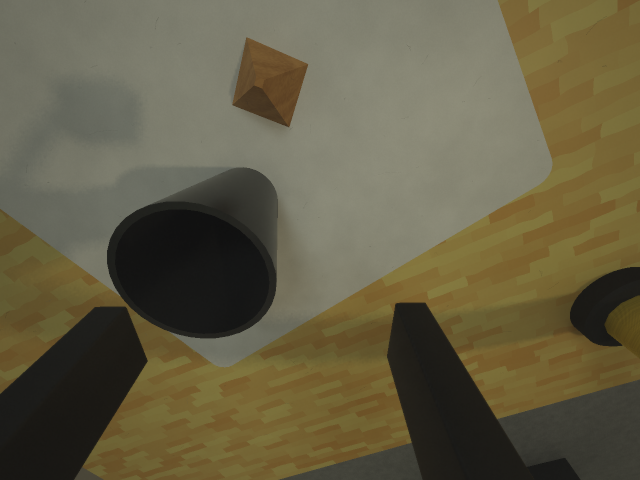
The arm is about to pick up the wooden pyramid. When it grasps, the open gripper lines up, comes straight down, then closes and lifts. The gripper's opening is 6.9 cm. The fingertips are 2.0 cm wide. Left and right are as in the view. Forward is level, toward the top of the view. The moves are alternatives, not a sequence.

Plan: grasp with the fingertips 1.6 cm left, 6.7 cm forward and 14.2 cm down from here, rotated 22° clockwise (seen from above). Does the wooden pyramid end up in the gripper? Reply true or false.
true

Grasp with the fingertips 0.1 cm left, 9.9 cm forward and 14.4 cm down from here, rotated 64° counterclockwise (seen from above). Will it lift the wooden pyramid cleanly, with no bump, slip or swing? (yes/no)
no

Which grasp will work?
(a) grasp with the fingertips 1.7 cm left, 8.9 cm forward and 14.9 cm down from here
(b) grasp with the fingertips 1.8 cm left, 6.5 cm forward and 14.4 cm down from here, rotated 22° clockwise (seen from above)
(b)

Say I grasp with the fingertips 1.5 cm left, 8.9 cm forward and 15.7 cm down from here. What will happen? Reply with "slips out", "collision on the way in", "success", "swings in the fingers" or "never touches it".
slips out

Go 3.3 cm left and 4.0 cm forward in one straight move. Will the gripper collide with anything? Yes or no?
No

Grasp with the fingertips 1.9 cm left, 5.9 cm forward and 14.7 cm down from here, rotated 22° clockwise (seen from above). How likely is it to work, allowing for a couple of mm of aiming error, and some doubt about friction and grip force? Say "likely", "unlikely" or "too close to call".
likely

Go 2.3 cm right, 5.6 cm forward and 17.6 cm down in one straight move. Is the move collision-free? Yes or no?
No
